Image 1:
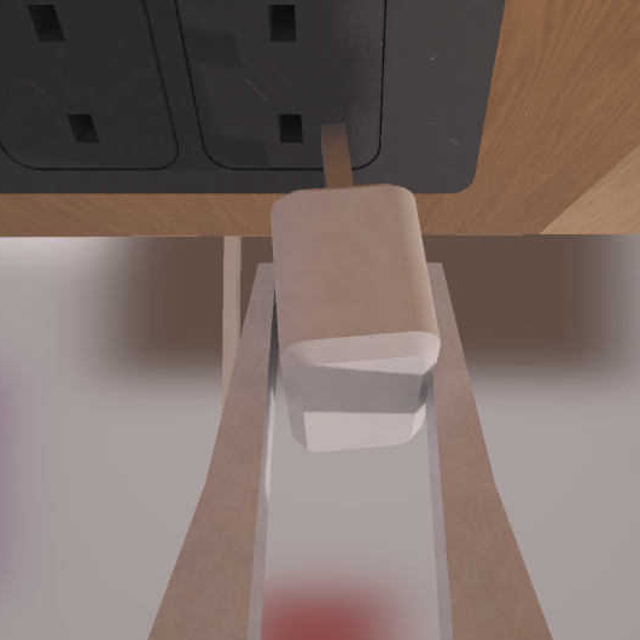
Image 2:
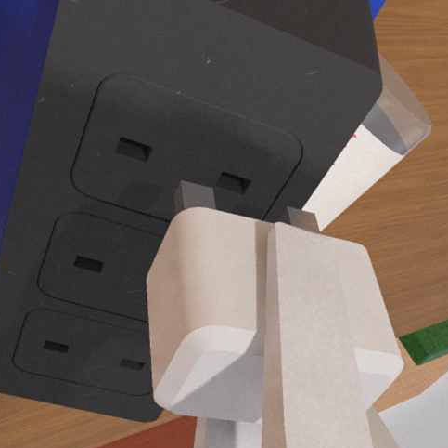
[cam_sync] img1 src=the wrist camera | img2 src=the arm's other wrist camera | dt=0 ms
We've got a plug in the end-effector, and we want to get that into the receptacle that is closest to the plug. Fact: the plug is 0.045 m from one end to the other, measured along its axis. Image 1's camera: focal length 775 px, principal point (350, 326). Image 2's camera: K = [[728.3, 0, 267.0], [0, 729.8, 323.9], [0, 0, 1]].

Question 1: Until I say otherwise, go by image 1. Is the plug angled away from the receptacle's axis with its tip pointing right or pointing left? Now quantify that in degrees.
6.2 degrees left

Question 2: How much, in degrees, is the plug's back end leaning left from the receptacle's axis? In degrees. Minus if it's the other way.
-6.2

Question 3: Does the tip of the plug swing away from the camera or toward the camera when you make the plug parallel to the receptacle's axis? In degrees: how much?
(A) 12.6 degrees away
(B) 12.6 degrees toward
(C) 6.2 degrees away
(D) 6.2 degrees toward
C

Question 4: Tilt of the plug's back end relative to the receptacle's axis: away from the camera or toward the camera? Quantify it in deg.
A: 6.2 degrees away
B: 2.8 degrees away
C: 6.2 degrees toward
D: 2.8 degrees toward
A

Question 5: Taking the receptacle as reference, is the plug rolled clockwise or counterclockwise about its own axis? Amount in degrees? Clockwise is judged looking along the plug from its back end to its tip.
0.0 degrees

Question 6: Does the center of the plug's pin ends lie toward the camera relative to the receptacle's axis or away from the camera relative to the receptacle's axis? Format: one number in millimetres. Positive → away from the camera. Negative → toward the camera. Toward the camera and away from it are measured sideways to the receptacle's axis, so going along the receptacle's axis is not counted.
10.0

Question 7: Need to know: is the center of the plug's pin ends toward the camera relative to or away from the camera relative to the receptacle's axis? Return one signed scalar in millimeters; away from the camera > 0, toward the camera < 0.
10.0

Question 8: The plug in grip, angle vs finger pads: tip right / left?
left
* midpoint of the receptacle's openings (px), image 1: (286, 79)
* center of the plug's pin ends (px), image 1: (333, 179)
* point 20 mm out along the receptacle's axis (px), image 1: (280, 155)
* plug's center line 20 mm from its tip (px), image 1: (344, 272)
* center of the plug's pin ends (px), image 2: (246, 203)
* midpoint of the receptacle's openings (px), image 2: (184, 166)
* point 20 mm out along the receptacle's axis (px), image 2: (177, 237)
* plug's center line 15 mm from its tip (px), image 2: (256, 258)
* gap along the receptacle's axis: 14.0 mm
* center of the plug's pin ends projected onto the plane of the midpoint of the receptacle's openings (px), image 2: (247, 154)
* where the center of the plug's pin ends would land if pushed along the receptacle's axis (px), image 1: (334, 127)
